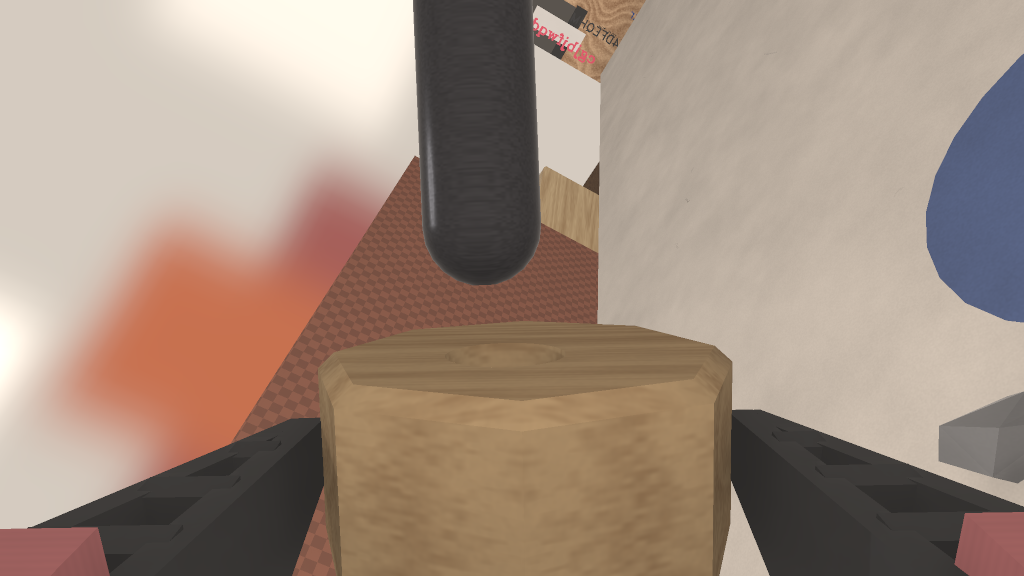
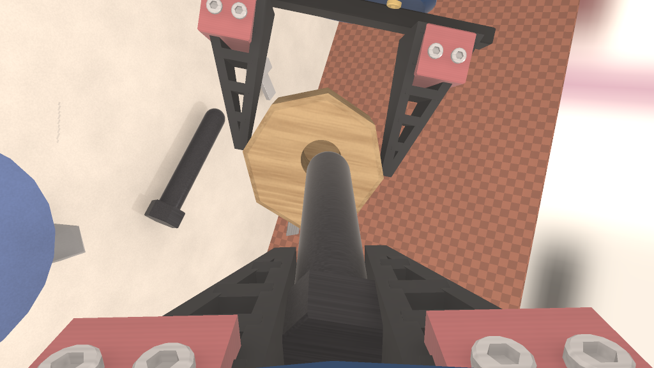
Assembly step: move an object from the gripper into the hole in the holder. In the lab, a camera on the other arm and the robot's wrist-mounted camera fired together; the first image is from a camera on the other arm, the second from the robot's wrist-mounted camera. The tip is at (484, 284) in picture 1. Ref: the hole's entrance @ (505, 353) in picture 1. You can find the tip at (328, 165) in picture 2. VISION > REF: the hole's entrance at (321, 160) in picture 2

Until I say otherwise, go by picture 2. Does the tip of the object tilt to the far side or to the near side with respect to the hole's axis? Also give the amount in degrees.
5° to the near side
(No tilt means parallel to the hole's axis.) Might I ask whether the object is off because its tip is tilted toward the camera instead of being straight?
Yes
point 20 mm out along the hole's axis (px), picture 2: (320, 177)
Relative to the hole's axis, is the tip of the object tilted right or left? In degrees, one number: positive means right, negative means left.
0
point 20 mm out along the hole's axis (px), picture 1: (501, 183)
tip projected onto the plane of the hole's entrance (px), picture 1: (486, 355)
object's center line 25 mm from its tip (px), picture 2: (328, 198)
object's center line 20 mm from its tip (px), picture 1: (477, 111)
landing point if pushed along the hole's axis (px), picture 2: (327, 158)
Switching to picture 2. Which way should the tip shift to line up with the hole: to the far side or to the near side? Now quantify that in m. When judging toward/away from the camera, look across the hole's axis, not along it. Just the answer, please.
0.0004 m to the far side
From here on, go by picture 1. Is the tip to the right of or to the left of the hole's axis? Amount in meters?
0.0023 m left
